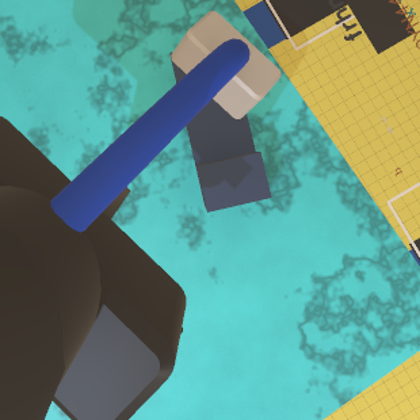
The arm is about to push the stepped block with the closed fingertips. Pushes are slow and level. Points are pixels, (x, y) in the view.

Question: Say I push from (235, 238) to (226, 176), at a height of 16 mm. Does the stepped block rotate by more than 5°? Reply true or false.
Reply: false
